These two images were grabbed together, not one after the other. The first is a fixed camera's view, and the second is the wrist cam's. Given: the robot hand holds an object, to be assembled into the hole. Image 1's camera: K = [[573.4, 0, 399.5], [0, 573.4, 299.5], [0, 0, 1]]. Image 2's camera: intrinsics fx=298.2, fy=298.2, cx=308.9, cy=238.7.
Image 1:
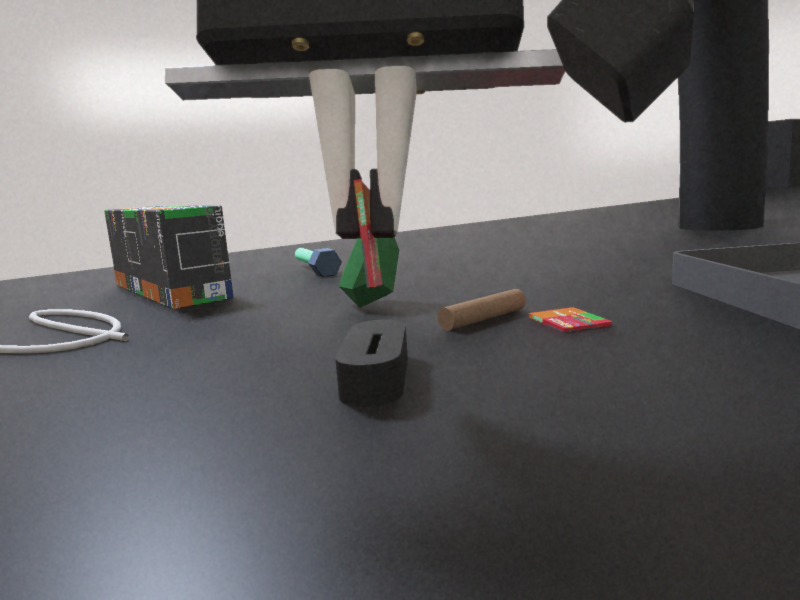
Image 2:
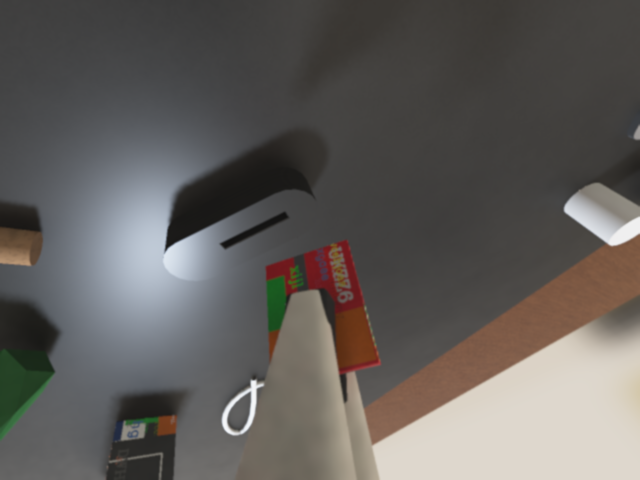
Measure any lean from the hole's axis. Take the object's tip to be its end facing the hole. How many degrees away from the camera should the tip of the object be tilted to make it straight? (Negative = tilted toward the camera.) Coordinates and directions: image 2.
6.0°
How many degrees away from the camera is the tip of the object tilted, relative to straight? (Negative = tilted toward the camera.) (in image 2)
-6.0°
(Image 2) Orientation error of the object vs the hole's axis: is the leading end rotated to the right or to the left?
right
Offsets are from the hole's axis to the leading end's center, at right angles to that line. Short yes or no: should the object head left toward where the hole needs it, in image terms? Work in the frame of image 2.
Yes
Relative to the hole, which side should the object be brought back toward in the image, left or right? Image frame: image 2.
Left
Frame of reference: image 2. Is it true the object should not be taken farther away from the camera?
No
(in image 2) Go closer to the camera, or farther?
Farther.
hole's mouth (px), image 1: [374, 343]
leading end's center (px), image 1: [375, 286]
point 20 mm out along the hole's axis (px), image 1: [370, 287]
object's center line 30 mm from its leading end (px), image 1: [363, 191]
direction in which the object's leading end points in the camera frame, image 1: [0.12, 0.99, 0.04]
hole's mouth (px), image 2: [254, 230]
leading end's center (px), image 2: [306, 254]
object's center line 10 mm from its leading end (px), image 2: [310, 286]
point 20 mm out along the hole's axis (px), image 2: [262, 275]
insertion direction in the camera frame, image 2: [-0.25, -0.68, 0.69]
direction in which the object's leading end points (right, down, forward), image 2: [-0.13, -0.77, 0.62]
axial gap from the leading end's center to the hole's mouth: 23.0 mm
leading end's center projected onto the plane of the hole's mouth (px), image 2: [289, 204]
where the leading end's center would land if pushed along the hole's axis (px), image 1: [380, 355]
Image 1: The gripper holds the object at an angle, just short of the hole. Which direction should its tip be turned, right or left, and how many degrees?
Left, 2.5 degrees
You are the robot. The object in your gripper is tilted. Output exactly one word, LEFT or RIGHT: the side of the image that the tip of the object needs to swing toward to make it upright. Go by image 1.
LEFT
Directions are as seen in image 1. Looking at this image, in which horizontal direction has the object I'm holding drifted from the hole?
To the right.
